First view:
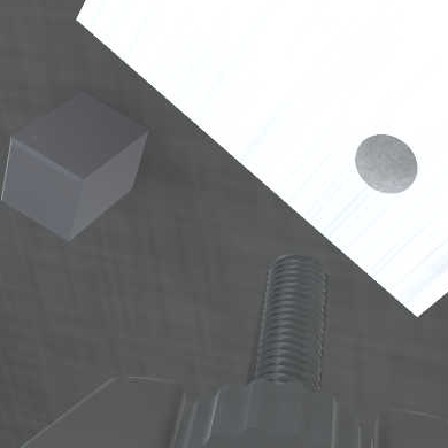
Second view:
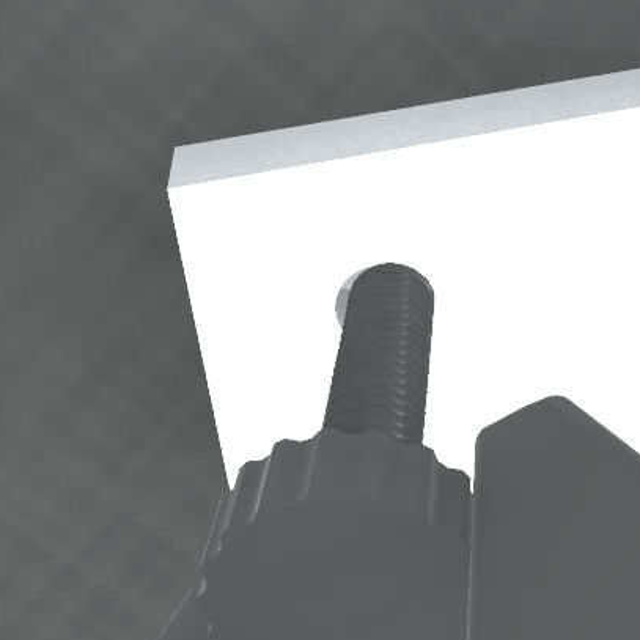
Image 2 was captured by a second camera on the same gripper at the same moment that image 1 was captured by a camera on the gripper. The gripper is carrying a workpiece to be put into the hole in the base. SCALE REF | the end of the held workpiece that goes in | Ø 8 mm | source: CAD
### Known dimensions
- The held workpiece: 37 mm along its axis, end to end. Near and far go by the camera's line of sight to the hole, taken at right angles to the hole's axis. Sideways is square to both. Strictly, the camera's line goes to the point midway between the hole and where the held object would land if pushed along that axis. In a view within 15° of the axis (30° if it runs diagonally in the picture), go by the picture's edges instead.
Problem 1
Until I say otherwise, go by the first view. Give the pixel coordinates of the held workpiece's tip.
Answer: (297, 276)
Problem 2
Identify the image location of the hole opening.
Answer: (385, 164)
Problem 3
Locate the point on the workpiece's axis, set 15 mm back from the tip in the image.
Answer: (287, 351)
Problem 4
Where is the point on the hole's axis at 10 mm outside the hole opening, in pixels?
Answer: (361, 197)
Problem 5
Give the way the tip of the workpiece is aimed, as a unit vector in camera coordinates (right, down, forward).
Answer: [0.06, -0.50, 0.86]
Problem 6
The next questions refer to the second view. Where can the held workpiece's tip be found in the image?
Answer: (392, 298)
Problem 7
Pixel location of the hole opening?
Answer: (376, 306)
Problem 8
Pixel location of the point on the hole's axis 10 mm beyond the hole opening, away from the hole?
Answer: (389, 335)
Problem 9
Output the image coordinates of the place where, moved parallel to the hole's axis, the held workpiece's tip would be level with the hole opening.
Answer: (364, 240)
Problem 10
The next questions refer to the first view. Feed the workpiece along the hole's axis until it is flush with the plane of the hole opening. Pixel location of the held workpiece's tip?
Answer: (356, 198)
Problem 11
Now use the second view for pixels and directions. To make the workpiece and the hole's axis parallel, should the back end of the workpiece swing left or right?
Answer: right
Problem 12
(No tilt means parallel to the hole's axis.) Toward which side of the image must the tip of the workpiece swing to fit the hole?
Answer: Left
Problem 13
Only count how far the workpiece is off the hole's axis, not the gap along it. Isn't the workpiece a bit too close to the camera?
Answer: Yes
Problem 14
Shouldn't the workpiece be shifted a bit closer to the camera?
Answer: No
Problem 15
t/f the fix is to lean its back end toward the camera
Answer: true
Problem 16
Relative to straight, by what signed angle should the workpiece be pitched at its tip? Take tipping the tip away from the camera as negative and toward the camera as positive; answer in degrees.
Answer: -9°
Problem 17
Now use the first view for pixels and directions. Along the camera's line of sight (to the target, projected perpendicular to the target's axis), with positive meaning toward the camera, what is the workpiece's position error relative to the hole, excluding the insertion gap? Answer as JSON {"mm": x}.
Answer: {"mm": -8}
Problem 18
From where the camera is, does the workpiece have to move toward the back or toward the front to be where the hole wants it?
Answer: front
